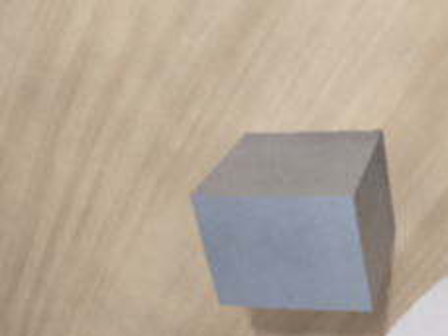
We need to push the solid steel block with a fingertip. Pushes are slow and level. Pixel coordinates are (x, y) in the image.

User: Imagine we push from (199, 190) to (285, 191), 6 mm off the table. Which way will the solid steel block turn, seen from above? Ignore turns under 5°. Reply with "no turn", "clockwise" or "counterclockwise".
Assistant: no turn
